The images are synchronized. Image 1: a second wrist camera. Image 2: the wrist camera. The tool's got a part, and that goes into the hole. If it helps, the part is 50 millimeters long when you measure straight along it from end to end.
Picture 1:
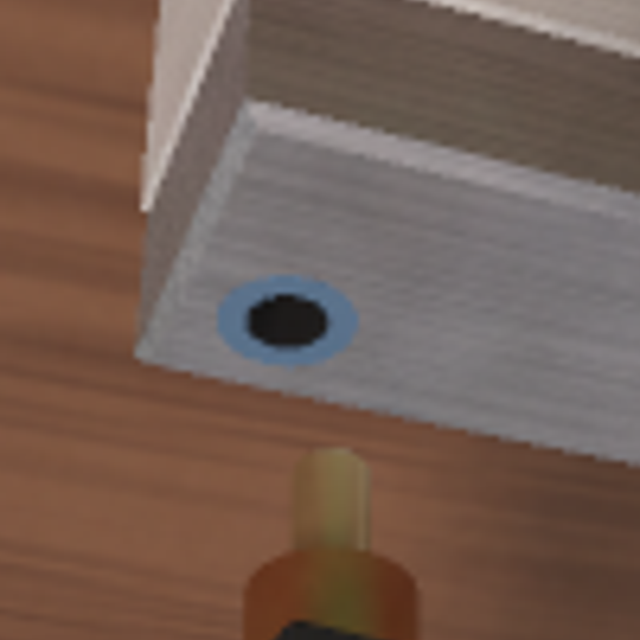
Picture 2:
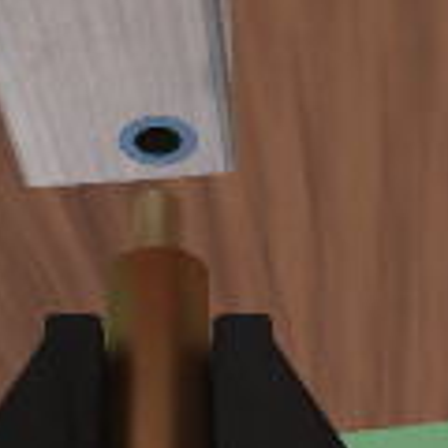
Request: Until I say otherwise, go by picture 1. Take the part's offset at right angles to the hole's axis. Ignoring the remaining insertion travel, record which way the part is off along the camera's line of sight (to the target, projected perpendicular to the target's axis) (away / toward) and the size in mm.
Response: Away, 2 mm
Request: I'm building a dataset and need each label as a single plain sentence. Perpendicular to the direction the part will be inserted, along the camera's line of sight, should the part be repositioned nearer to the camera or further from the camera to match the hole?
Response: It should be repositioned nearer to the camera.
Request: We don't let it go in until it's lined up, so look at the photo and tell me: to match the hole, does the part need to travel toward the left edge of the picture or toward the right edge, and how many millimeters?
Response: Toward the left edge, 3 mm
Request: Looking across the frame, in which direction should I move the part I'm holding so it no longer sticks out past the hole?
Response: To the left.
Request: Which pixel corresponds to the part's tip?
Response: (331, 463)
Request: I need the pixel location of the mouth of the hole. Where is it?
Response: (287, 321)
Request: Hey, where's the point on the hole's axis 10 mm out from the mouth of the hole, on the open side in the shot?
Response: (284, 430)
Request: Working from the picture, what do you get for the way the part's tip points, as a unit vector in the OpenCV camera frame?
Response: [0.00, -0.71, 0.70]
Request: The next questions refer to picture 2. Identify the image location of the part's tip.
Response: (158, 197)
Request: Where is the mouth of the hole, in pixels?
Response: (158, 141)
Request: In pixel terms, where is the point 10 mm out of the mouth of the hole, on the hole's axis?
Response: (158, 203)
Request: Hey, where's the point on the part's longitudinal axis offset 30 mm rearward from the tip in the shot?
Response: (158, 422)
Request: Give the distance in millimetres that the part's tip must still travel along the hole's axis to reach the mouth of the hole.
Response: 12 mm
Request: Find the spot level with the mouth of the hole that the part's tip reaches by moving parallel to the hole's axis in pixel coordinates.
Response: (158, 123)
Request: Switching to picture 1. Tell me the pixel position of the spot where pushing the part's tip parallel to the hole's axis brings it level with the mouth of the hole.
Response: (331, 335)
